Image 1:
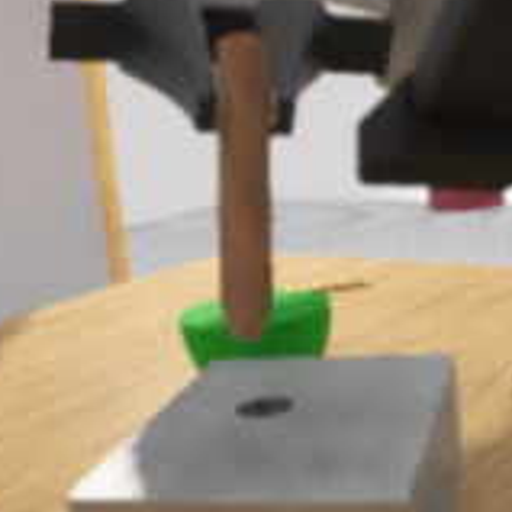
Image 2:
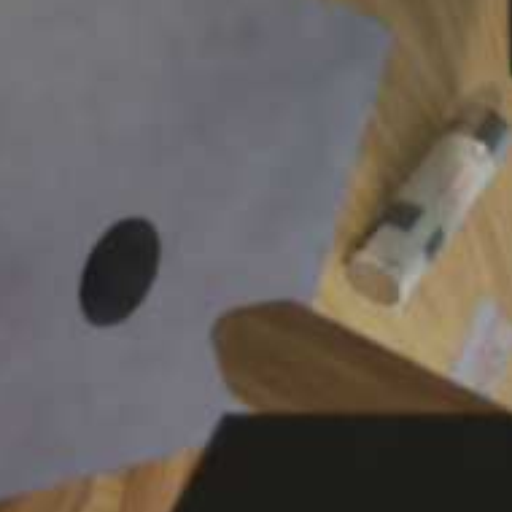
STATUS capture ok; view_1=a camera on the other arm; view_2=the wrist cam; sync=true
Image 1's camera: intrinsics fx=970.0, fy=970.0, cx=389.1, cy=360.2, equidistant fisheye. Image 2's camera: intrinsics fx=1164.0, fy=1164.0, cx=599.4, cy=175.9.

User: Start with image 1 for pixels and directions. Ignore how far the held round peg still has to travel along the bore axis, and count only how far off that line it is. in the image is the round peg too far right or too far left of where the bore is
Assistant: too far left
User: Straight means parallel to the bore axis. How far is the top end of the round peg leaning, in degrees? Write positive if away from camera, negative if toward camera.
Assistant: +20.3°
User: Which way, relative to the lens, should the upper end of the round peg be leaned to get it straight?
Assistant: Toward the lens
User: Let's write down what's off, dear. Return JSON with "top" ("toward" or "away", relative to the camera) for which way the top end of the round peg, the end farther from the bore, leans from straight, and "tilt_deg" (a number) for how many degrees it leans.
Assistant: {"top": "away", "tilt_deg": 20.3}
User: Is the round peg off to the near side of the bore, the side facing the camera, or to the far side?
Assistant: far
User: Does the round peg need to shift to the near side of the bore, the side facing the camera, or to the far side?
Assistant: near
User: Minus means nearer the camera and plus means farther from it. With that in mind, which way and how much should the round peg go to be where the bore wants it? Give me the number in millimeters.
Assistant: -0.8 mm
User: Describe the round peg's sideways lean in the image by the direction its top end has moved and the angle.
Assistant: Right, 5.4°
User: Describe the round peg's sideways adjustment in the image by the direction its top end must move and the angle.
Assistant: Left, 5.4°
